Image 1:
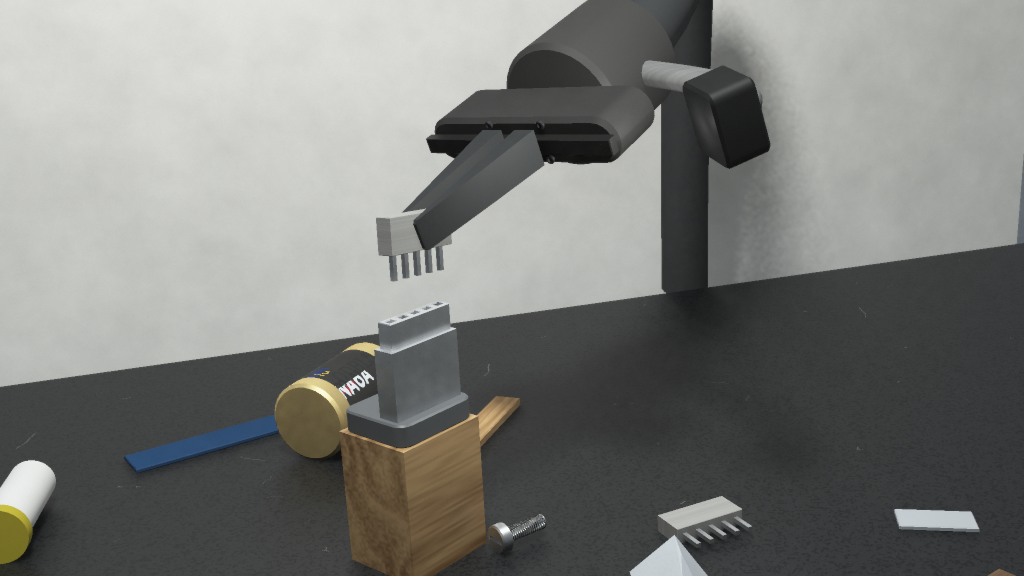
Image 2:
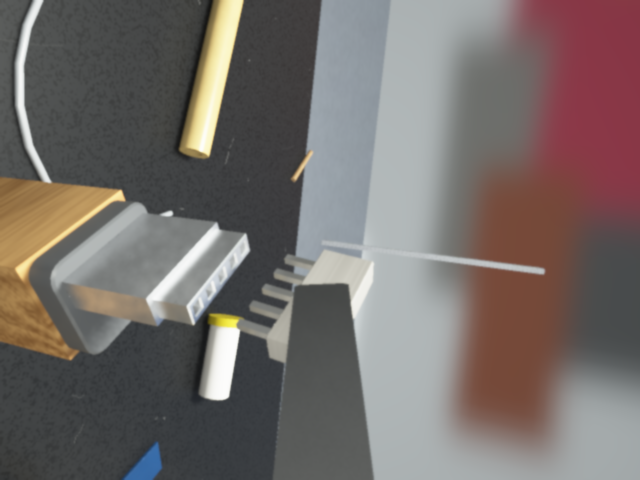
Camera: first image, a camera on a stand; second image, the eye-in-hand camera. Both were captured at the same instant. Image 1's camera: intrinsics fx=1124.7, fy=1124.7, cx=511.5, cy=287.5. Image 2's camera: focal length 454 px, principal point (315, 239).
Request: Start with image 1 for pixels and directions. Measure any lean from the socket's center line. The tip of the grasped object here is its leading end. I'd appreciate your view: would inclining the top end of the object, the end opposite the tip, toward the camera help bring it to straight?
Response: Yes

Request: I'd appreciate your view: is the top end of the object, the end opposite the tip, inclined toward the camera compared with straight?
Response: No

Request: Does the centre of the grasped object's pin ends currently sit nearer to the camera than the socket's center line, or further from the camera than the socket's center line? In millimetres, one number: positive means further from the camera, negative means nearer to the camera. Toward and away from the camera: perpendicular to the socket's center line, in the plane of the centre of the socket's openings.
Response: 2.0

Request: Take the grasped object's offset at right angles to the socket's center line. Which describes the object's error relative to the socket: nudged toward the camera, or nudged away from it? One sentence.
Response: It's nudged away from the camera.

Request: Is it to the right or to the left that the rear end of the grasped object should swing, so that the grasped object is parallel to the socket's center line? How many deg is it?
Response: left, 1 deg

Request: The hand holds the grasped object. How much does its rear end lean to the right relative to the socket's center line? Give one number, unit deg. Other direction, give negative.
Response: 1

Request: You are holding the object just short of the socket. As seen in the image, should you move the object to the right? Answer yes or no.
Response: No

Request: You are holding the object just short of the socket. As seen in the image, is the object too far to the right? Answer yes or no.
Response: Yes

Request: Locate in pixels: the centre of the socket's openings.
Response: (414, 312)

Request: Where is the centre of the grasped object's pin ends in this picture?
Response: (417, 275)

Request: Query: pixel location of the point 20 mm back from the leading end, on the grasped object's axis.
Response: (415, 233)

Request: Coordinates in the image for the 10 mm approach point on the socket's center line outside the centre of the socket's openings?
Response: (412, 292)

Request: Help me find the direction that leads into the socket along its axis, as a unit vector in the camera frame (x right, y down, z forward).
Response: [0.05, 0.96, 0.28]

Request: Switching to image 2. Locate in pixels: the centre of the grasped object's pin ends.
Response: (264, 288)

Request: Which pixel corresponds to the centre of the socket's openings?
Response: (222, 275)

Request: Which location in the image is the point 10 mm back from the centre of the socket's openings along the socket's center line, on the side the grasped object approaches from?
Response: (248, 279)

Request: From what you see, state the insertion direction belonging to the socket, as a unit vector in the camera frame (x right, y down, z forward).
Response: [-0.94, -0.12, 0.32]

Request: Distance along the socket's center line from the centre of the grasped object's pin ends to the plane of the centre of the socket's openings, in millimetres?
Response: 17.7 mm

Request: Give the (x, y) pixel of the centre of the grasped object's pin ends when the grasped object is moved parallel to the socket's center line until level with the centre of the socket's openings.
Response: (216, 280)

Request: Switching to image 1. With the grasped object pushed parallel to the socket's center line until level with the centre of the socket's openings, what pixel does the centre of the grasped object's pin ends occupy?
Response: (420, 310)
